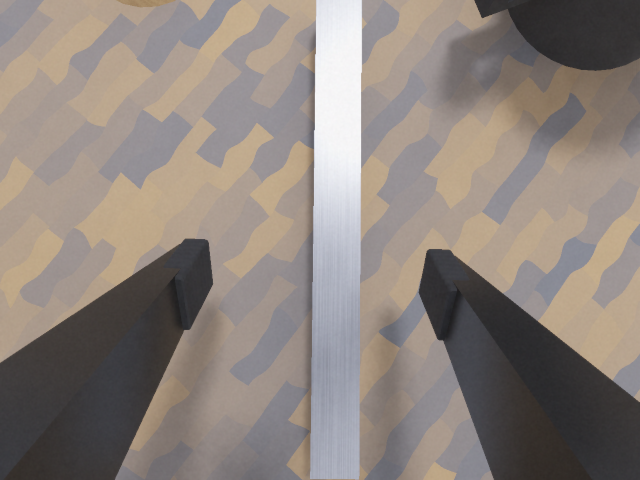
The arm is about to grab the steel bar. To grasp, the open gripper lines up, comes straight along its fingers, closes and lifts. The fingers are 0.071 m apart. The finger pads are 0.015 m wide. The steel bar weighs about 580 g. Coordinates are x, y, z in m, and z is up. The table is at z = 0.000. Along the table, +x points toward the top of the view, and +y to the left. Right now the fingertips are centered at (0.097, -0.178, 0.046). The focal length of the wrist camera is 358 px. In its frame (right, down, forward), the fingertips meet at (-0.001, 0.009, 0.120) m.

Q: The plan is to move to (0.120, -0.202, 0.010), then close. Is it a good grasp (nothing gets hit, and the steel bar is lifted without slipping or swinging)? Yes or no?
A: Yes

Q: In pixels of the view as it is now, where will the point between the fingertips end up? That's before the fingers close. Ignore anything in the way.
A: (369, 214)

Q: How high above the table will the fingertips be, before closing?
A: 0.010 m

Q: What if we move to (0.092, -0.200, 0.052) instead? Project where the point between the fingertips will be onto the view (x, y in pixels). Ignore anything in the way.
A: (385, 283)

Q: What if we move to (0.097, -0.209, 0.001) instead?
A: (381, 265)

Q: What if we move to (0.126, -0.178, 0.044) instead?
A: (317, 183)

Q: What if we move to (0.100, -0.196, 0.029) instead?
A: (363, 258)
